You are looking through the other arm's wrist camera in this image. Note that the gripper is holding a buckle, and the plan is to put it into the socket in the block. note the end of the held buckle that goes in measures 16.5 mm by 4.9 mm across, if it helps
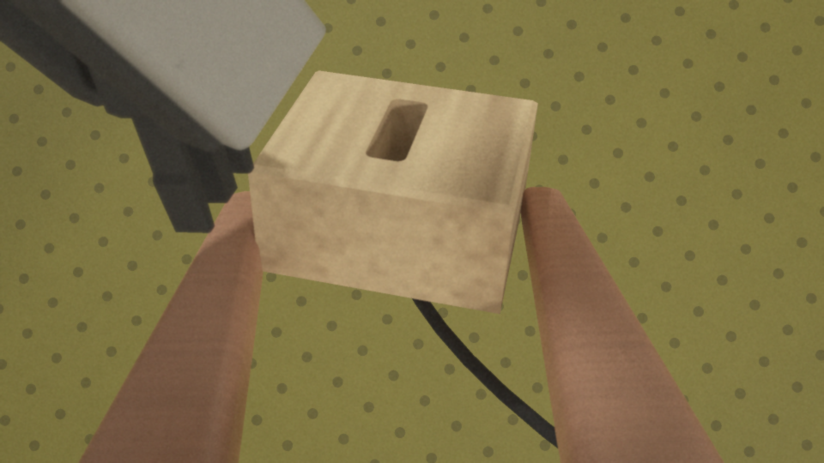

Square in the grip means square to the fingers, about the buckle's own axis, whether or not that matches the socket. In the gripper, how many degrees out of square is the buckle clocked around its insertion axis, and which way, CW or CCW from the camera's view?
28° CCW

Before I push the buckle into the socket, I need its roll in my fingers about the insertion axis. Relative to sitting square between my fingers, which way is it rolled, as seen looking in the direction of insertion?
Counterclockwise

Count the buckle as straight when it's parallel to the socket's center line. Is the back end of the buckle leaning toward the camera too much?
No

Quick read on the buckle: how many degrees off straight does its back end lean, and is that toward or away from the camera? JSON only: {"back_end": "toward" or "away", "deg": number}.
{"back_end": "away", "deg": 3}

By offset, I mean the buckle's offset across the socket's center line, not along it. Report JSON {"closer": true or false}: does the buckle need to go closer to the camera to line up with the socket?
{"closer": false}

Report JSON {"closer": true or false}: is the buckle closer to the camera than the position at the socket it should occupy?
{"closer": true}

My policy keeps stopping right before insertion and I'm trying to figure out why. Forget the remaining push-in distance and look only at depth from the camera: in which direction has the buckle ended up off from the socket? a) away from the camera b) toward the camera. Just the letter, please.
b

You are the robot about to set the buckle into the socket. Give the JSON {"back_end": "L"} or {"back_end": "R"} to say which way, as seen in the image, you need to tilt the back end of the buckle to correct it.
{"back_end": "R"}

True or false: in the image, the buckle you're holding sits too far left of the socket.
True

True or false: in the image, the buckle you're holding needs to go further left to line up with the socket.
False
